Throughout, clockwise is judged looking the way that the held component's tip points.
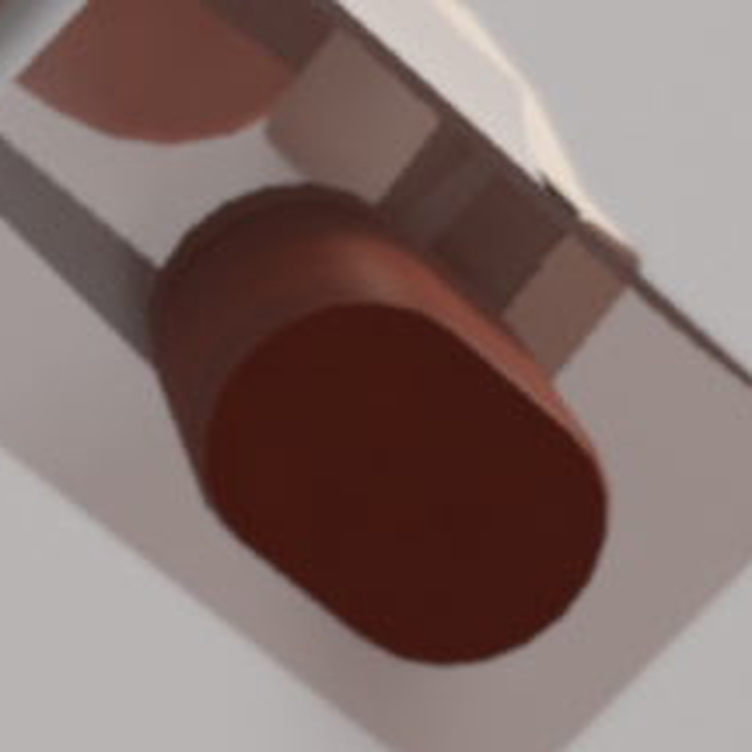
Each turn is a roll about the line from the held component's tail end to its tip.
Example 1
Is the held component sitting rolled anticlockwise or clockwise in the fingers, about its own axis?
Anticlockwise
